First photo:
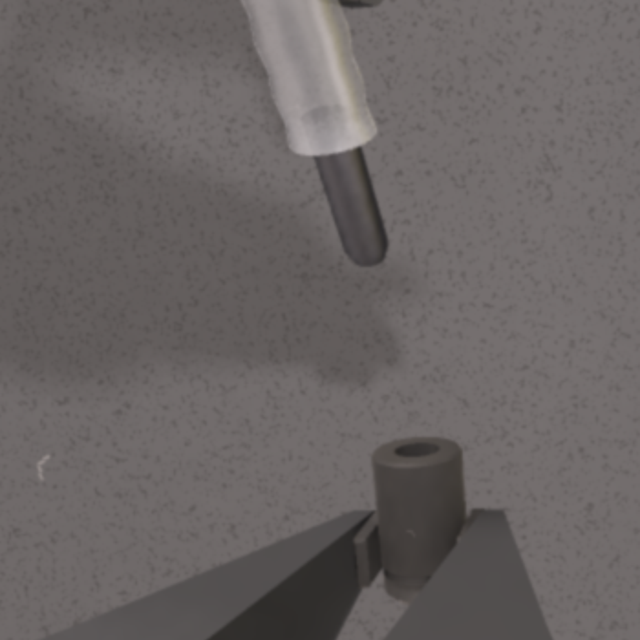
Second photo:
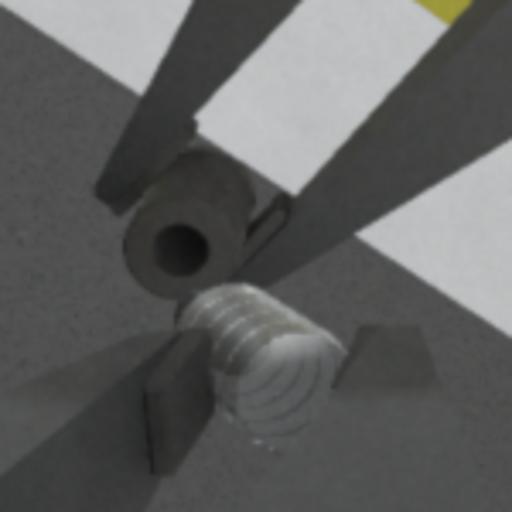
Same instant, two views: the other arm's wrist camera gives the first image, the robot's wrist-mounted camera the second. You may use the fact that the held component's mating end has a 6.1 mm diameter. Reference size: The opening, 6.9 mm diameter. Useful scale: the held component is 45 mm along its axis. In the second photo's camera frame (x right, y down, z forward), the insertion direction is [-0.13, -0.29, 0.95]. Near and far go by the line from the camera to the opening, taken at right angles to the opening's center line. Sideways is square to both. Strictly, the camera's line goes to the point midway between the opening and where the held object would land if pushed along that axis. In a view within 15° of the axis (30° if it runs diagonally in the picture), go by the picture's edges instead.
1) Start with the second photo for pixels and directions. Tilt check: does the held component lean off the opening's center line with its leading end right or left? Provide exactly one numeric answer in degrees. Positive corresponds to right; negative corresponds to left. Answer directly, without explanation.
-11.8
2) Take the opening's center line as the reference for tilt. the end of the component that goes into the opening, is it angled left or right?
left
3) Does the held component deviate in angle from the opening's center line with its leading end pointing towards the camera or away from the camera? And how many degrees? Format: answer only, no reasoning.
18.3 deg away
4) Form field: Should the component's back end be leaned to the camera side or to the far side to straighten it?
The back end should be leaned 18.3° to the far side.
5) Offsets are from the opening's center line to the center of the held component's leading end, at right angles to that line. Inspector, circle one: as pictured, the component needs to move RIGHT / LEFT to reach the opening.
Left
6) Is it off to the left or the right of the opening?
right
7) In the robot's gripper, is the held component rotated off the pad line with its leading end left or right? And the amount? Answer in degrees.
25.3 deg left
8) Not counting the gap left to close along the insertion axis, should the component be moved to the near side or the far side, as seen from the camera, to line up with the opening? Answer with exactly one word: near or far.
far
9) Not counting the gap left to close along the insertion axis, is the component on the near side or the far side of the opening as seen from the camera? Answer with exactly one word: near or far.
near
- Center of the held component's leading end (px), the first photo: [370, 260]
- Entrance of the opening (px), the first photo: [416, 449]
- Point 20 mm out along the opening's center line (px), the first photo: [406, 320]
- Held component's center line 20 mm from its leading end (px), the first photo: [326, 115]
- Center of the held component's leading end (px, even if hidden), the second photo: [200, 314]
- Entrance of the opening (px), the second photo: [180, 250]
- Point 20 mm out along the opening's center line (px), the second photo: [155, 310]
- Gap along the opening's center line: 29.7 mm
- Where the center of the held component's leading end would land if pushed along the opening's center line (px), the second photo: [231, 224]
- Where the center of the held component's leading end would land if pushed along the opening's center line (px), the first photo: [390, 464]
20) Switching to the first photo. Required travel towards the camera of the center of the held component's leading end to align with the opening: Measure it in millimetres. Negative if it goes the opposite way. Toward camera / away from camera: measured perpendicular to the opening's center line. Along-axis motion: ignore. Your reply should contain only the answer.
-5.8
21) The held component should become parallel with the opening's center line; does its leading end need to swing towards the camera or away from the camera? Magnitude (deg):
19.2 deg towards
